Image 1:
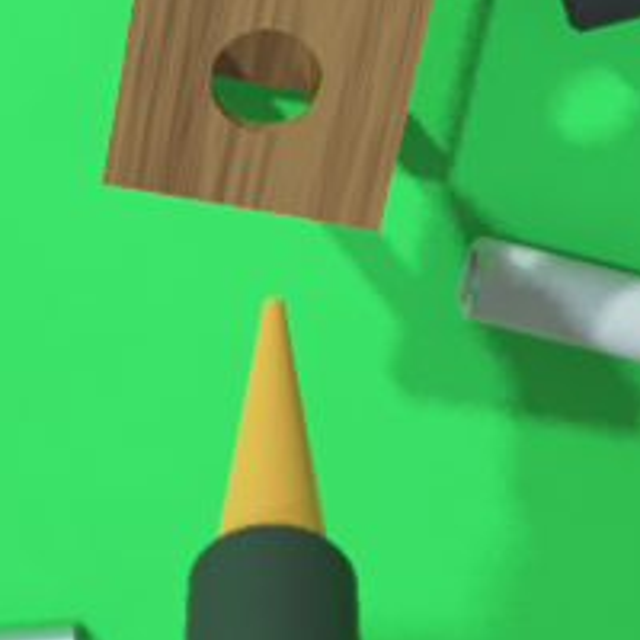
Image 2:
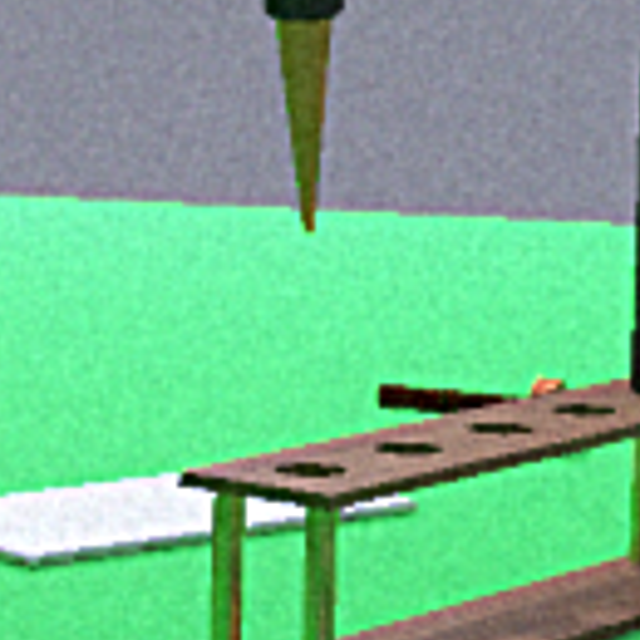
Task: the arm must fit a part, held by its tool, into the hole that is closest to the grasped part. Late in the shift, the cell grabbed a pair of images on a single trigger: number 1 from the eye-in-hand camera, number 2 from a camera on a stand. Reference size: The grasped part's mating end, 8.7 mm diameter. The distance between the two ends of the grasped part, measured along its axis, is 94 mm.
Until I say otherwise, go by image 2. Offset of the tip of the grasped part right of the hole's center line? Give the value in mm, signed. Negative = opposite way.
-1.4
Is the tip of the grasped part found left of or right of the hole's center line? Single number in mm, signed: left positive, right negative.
+1.4
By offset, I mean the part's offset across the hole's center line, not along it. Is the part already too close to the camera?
Yes
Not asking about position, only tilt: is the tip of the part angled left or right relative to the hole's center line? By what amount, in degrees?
right, 3 degrees
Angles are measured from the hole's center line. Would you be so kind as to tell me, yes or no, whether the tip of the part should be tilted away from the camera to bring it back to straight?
No
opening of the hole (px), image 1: (266, 82)
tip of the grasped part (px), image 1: (274, 306)
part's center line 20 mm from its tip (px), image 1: (273, 460)
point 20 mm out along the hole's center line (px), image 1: (265, 168)
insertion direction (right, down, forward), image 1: [0.02, -0.38, 0.92]
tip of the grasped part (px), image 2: (308, 233)
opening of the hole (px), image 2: (310, 470)
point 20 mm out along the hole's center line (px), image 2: (314, 340)
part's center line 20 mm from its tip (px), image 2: (305, 102)
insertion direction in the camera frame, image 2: [-0.04, 1.00, 0.08]
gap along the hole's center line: 36.9 mm
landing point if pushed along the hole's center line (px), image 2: (301, 475)
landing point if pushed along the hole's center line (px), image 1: (274, 126)
